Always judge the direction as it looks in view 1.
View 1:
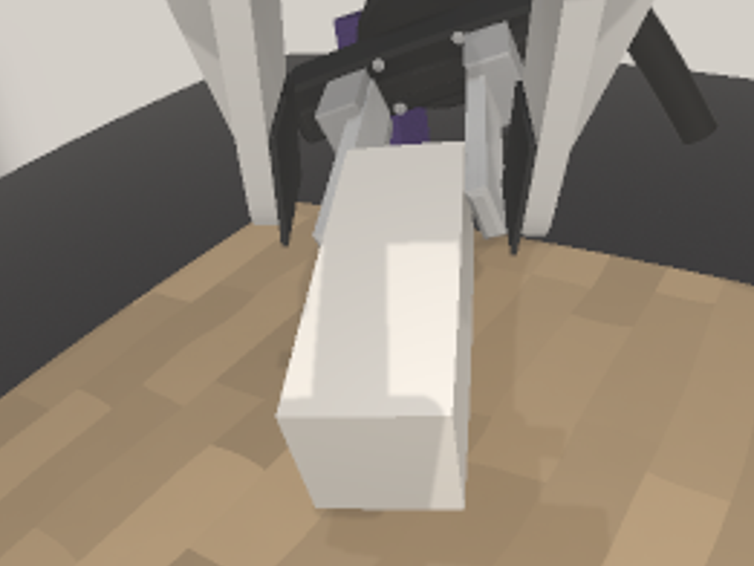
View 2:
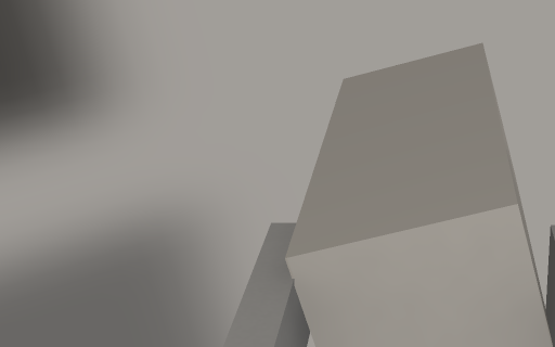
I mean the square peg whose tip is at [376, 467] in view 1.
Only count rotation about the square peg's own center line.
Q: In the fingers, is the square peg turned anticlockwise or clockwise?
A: Clockwise
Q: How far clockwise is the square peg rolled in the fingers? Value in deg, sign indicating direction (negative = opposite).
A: 14.9
